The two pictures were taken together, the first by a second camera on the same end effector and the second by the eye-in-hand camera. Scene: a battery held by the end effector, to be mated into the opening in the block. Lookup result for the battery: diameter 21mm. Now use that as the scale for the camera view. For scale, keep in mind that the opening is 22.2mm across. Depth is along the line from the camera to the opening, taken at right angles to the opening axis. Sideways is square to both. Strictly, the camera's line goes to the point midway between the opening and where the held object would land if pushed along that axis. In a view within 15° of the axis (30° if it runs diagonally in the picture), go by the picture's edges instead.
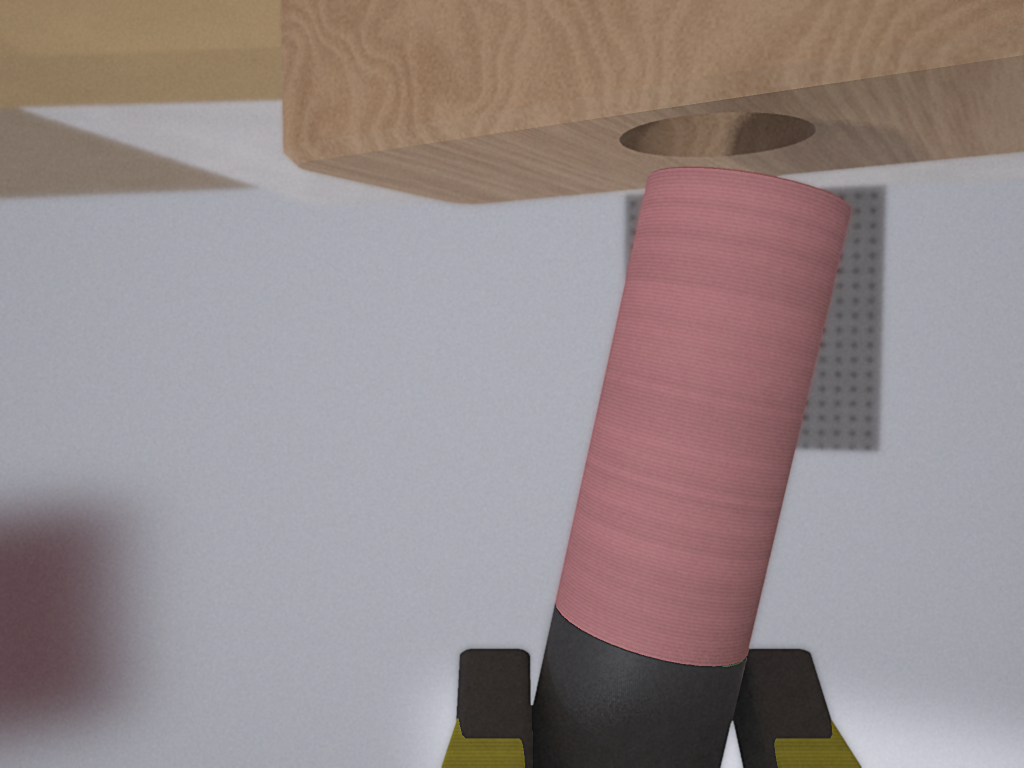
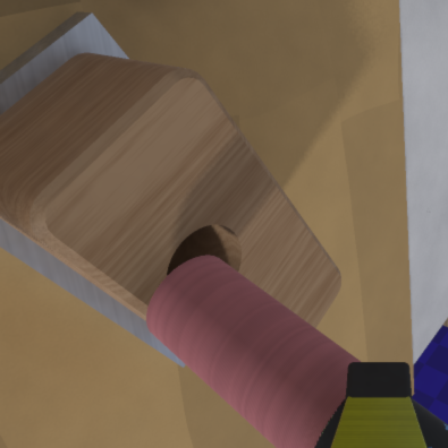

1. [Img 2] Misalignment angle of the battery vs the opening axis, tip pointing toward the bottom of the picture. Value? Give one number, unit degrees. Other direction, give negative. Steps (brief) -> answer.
Tip at (188, 295)
30 mm back along its center line: (282, 372)
If it were straight, that would be at (281, 348)
The difference has a component of 22.0 px toward the bottom of the picture
At about 5.49 px/mm, that's 22.0 / 5.49 = 4.0 mm
Its back end leans asin(4.0 / 30) = 8° that way, so its tip points toward the top of the picture
So: -8
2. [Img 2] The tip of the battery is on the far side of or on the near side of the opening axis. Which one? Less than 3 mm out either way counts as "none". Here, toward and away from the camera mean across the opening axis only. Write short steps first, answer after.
Img 2: tip at (188, 295), opening at (206, 267)
Img 1: tip at (747, 192), opening at (715, 137)
Let g be the gap along the axis, d the offset away from img 2's camera, and s the offset downward in img 2
s ≈ 7.6 mm
In img 2 it looks -0.3 mm out along the axis: 0.68 g + 0.73 d - 0.03 s = -0.3
In img 1 it looks 5.7 mm out along the axis: 0.98 g + 0.1 d - 0.19 s = 5.7
Solving: g = 8.1 mm, d = -7.6 mm
So: Near side
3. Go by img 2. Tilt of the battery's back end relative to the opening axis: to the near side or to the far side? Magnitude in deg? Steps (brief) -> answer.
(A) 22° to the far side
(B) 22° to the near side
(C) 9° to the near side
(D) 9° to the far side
Tip at (188, 295)
30 mm back along its center line: (282, 372)
If it were straight, that would be at (281, 348)
The difference has a component of 14.0 px to the far side
At about 2.96 px/mm, that's 14.0 / 2.96 = 4.7 mm
Its back end leans asin(4.7 / 30) = 9° that way, so its tip points to the near side
So: D
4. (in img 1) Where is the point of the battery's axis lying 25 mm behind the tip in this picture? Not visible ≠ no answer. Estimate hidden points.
(694, 425)
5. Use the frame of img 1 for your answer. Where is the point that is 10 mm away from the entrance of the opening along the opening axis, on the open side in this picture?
(713, 223)
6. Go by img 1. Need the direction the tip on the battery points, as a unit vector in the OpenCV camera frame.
[0.21, -0.98, -0.06]
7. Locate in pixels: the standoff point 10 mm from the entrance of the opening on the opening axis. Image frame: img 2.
(232, 280)
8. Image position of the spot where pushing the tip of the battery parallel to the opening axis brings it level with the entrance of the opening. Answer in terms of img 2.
(167, 283)
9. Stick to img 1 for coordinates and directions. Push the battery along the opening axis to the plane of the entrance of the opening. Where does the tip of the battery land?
(748, 112)
